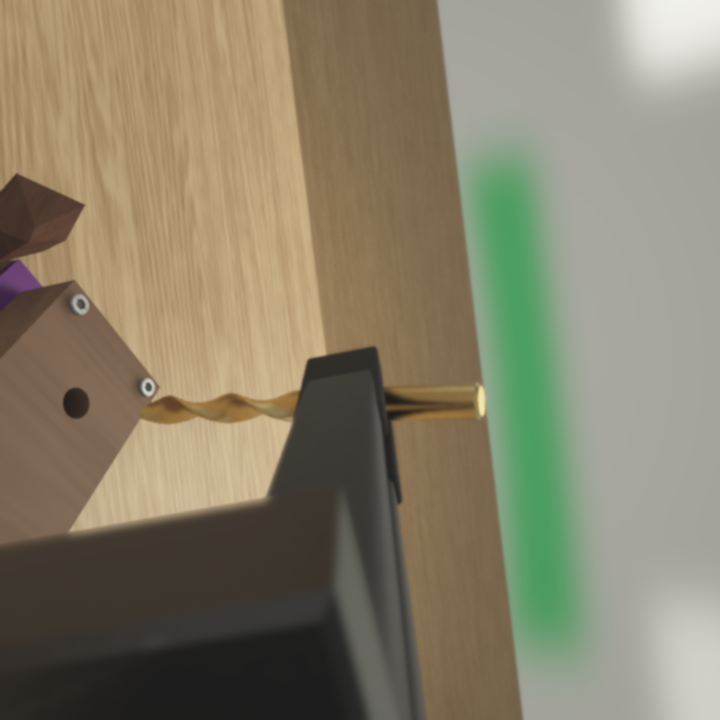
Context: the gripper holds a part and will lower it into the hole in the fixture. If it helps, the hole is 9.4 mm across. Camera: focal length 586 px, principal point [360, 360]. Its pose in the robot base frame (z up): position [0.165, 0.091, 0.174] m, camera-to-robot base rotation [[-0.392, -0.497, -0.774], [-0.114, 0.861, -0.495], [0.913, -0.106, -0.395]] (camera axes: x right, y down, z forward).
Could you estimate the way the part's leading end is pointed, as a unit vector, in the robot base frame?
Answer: [0.03, -0.04, -1.00]
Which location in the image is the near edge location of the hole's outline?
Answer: [62, 404]
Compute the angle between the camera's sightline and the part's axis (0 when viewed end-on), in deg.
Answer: 47
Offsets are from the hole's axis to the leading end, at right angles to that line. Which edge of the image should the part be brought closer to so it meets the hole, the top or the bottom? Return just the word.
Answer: top
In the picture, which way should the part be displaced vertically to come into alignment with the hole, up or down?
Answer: Up
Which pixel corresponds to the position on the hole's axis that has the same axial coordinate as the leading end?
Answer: [156, 394]
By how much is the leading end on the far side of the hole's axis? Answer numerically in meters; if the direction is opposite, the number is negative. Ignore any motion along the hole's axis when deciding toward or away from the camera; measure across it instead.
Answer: -0.0029
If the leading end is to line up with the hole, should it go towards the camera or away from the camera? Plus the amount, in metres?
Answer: 0.0029 m away
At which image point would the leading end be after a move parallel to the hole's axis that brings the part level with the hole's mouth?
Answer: [69, 417]
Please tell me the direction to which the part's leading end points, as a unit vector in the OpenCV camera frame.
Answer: [-0.92, 0.06, 0.39]
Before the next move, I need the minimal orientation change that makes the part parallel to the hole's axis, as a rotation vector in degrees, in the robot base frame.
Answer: [2, 2, 0]
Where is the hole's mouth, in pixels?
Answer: [76, 403]
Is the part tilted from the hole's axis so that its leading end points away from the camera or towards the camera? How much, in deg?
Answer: 1° towards
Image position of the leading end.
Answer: [149, 410]
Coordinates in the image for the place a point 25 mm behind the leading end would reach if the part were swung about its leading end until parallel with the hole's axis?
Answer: [225, 403]
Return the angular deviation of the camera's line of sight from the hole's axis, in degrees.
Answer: 41
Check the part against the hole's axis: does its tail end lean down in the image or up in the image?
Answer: Down
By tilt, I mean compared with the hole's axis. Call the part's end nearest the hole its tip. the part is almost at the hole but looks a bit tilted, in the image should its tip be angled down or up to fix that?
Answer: its tip should be angled down.
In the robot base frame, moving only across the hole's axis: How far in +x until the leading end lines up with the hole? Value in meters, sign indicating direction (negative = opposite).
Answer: -0.0004
